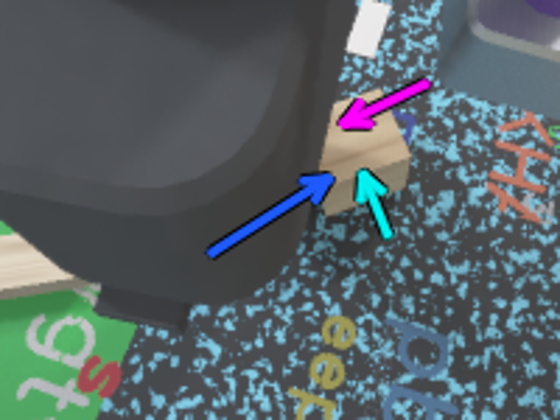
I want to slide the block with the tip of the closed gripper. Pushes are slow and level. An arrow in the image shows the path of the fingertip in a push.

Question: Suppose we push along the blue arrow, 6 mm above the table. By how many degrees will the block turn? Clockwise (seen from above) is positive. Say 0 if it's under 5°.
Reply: 0
